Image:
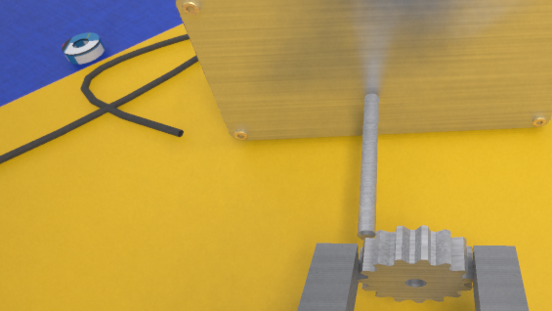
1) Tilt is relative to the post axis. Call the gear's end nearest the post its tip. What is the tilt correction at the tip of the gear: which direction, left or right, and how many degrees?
Left, 4°

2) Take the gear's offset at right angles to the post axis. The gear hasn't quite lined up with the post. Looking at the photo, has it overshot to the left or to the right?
It has overshot to the right.

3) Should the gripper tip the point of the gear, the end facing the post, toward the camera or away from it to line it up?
Away from it

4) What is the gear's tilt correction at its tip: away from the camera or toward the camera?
The tip needs 4° away from the camera.
